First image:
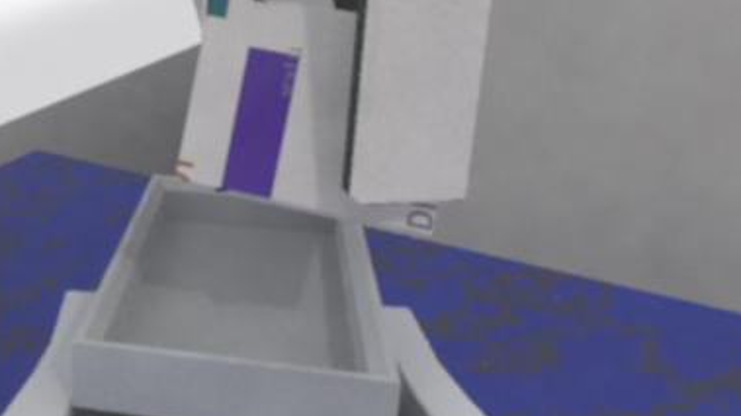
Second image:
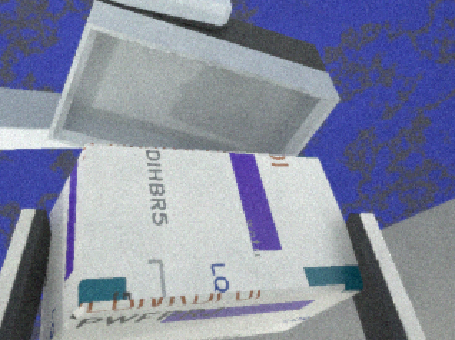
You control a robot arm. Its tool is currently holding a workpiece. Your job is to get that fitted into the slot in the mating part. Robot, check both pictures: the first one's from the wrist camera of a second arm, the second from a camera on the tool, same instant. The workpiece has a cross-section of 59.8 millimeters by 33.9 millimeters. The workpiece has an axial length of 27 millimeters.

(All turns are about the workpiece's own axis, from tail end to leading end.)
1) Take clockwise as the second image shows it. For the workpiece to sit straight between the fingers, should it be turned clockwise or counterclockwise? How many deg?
22 degrees counterclockwise
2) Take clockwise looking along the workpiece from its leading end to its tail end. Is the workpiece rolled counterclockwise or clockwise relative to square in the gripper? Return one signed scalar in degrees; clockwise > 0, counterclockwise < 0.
-22
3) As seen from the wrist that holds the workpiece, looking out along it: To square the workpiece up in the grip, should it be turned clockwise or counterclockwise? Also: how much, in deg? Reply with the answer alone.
22 degrees counterclockwise
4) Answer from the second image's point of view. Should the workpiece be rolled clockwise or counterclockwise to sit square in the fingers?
counterclockwise
